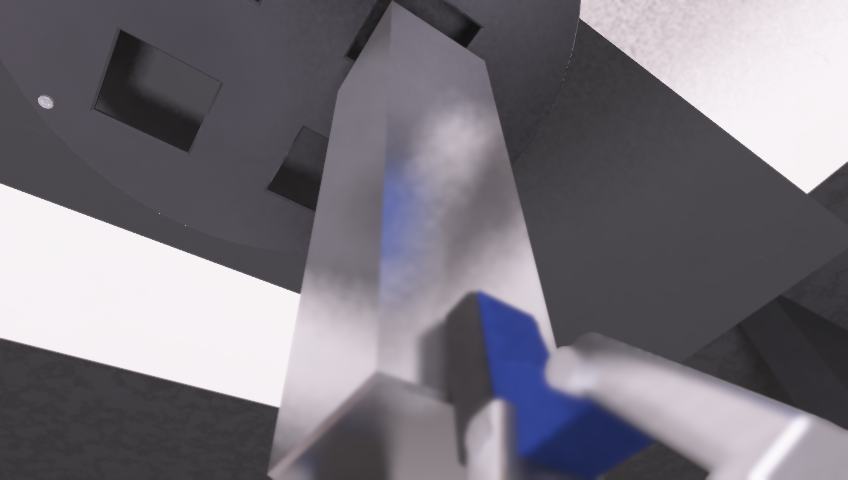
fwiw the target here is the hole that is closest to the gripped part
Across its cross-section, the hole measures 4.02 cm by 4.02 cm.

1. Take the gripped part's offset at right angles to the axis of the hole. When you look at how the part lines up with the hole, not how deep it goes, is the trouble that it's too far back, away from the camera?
Yes

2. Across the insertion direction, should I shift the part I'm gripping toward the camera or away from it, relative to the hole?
I should shift it toward the camera.

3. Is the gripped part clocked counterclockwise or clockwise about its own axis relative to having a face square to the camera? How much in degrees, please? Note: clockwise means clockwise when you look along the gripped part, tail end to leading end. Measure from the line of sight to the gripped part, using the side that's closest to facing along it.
Clockwise, 33°

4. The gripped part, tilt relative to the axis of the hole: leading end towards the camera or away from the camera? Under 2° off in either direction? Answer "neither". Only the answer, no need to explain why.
Towards

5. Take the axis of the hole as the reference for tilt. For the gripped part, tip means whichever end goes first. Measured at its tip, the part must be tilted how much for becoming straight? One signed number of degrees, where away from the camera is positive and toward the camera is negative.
+3°

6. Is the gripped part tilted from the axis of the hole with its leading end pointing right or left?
Right

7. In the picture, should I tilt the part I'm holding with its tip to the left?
Yes

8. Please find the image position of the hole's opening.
(413, 43)

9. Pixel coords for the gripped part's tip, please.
(410, 75)

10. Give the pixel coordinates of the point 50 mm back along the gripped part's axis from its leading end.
(411, 150)

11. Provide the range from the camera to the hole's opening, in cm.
23.4 cm

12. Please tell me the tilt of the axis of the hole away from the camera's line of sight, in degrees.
20°

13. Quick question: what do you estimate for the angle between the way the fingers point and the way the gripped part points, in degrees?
5°

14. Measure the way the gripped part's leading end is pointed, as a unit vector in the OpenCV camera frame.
[-0.03, -0.69, 0.73]

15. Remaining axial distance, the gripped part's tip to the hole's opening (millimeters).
28 mm

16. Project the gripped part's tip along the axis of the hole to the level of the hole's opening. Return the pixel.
(406, 47)
